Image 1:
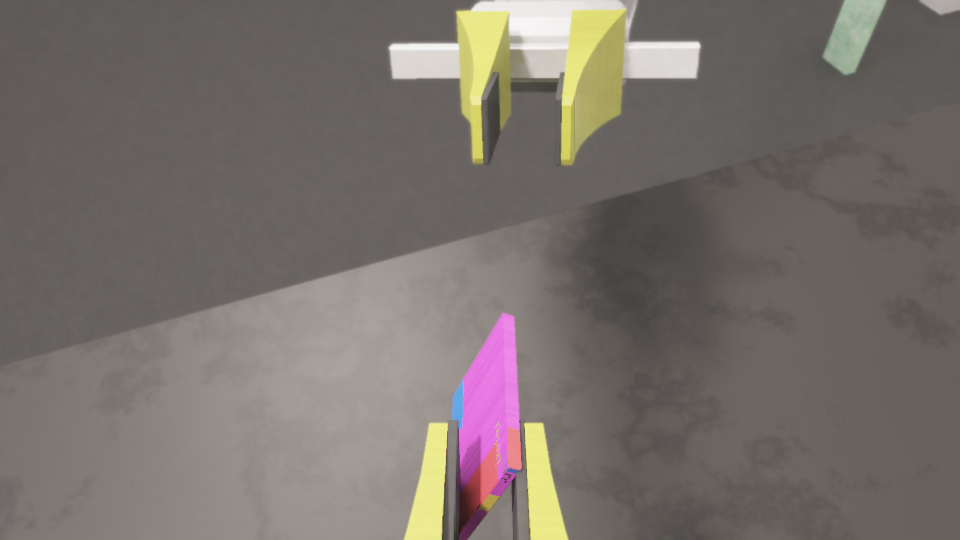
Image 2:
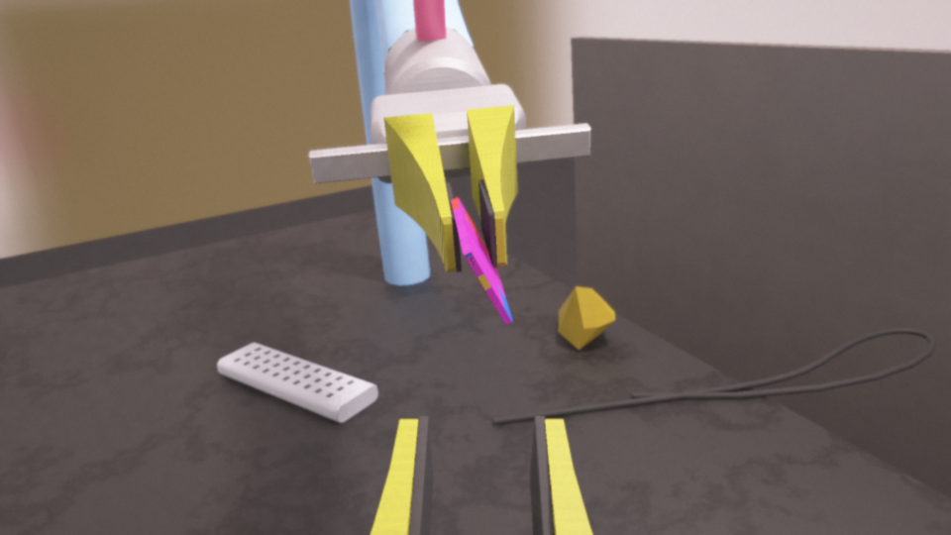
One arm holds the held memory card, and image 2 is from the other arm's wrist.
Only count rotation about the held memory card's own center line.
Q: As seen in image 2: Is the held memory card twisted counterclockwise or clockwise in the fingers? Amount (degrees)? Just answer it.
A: 22.9° counterclockwise
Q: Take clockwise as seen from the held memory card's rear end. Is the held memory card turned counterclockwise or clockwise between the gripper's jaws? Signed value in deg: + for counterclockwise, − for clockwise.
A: -22.9
